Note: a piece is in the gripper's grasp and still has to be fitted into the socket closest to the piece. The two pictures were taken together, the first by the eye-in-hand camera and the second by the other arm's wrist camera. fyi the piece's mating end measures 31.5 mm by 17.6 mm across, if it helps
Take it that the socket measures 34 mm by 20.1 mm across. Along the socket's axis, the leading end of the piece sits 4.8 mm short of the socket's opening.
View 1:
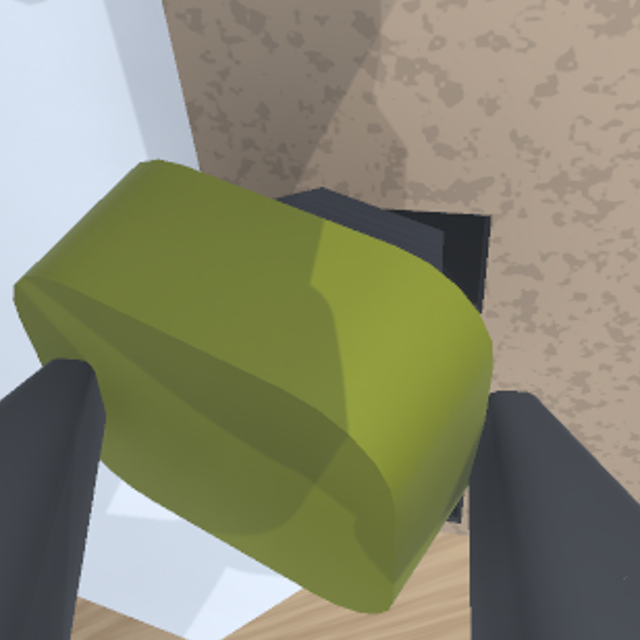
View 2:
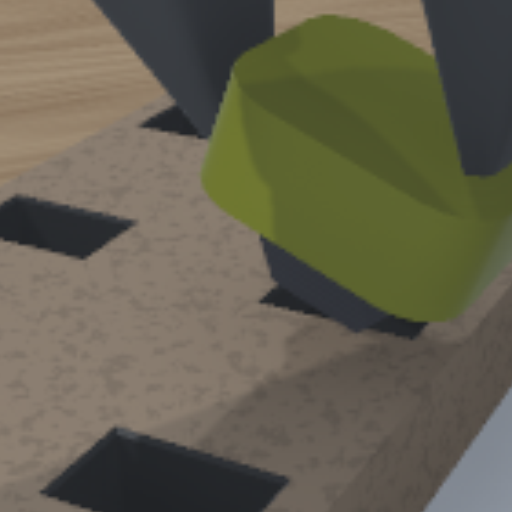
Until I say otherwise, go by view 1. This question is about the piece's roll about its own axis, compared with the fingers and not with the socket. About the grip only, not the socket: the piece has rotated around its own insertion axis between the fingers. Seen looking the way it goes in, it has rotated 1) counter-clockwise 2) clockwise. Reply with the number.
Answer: 1

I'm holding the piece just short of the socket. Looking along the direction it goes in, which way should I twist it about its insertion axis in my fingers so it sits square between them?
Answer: Clockwise

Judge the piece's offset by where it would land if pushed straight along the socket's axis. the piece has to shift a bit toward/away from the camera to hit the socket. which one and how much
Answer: away, 10.0 mm

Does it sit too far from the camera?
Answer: No.

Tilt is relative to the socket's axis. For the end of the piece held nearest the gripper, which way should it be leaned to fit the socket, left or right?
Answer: right

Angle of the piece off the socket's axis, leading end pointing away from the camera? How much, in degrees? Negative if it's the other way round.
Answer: -3.9

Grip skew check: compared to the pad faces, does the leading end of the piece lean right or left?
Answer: right

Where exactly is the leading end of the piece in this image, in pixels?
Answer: (381, 236)

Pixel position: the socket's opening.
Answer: (374, 259)

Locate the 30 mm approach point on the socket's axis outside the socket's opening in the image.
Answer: (340, 404)

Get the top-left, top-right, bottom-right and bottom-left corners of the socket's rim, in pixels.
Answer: (267, 206), (484, 219), (476, 309), (281, 292)

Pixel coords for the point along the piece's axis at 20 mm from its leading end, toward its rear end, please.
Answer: (310, 324)

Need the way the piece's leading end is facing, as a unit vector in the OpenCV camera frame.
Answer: [0.57, -0.72, 0.39]

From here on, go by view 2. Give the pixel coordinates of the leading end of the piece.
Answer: (327, 295)

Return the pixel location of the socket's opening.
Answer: (357, 297)

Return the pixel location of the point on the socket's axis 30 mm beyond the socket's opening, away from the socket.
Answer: (357, 167)

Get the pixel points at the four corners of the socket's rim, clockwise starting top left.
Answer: (263, 301), (308, 261), (449, 294), (411, 336)

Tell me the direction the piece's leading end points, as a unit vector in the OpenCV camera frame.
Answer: [-0.32, 0.78, 0.54]

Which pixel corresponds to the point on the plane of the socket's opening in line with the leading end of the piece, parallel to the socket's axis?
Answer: (327, 315)

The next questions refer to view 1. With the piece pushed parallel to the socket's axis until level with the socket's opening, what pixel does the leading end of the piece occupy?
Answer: (386, 214)
